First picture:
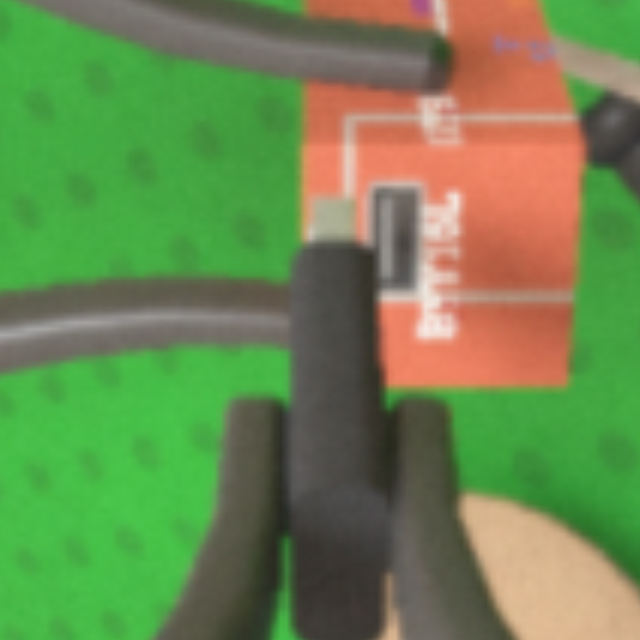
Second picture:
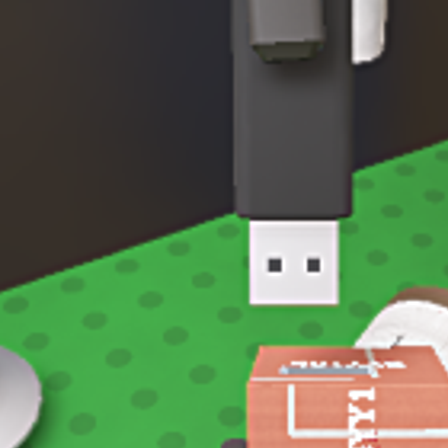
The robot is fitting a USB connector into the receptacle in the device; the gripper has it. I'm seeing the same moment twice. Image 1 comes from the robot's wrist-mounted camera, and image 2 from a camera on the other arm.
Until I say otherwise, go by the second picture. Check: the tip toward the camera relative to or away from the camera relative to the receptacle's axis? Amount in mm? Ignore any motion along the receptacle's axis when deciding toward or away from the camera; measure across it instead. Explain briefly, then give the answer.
The second picture: tip at [294, 304], receptacle at [326, 370]
The first picture: tip at [332, 250], receptacle at [395, 240]
Let g be the gap along the axis, d the offset away from the second picture's camera, and s the offset to the right in the second picture
s ≈ -4.6 mm
In the second picture it looks 9.2 mm out along the axis: 0.98 g + 0.21 d = 9.2
In the first picture it looks -6.3 mm across the axis (right is positive): 1.0 d - 0.09 s = -6.3
Solving: g = 10.8 mm, d = -6.7 mm
Answer: Toward, 6.7 mm
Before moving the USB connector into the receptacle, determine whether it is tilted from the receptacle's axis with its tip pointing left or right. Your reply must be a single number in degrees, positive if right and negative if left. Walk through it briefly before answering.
Tip at [294, 304]
30 mm back along its center line: [293, 84]
If it were straight, that would be at [293, 84]
The difference has a component of 0.0 px left
At about 7.42 px/mm, that's 0.0 / 7.42 = 0.0 mm
Its back end leans asin(0.0 / 30) = 0° that way
Answer: 0
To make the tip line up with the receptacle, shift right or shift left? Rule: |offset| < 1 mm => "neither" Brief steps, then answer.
Tip at [294, 304], receptacle at [326, 370]
Gap along the axis ≈ 10.9 mm
Pushed straight in, it lands at [295, 380]
Its miss has a component of 31.8 px left
Scale that way ≈ 6.97 px/mm
Offset = 31.8 / 6.97 = 4.6 mm
Answer: Right
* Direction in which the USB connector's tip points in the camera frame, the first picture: [0.00, -0.41, 0.91]
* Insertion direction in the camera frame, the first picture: [0.00, -0.41, 0.91]
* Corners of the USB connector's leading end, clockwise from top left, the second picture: [252, 301], [337, 301], [338, 306], [250, 306]
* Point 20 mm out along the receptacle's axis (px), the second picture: [326, 234]
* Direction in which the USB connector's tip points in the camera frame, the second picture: [0.00, 0.99, 0.13]
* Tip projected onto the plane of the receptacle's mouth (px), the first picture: [331, 201]
